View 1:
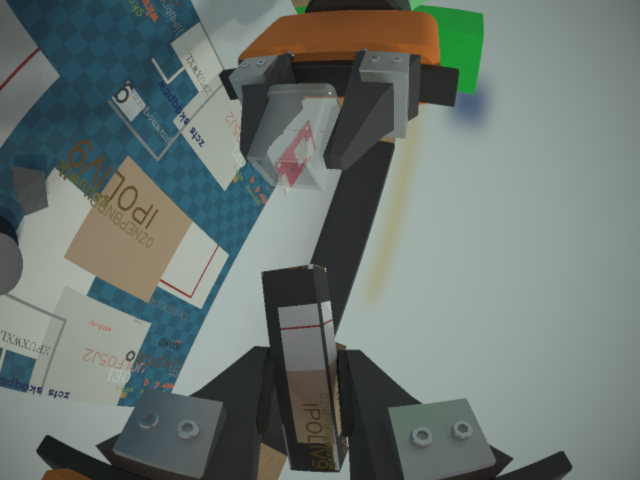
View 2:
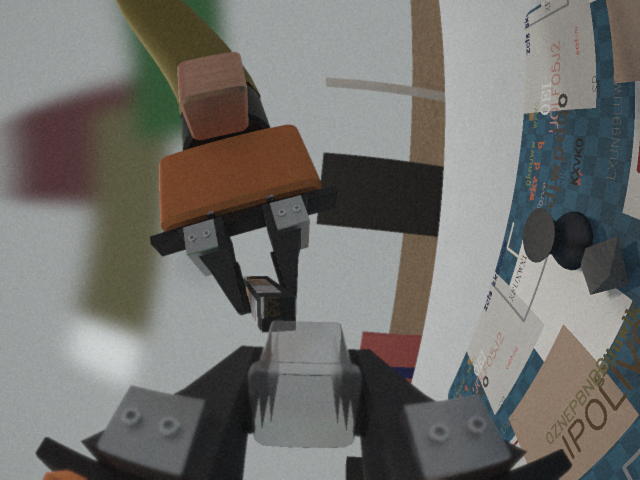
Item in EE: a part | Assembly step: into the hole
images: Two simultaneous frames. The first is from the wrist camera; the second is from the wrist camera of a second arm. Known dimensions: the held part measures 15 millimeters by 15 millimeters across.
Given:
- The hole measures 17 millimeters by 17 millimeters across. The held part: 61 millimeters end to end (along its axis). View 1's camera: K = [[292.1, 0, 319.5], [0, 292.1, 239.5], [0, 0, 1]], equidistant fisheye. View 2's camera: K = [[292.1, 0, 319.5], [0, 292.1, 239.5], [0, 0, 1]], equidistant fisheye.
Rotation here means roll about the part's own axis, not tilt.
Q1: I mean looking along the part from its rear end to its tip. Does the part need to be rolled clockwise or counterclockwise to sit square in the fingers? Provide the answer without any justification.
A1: clockwise
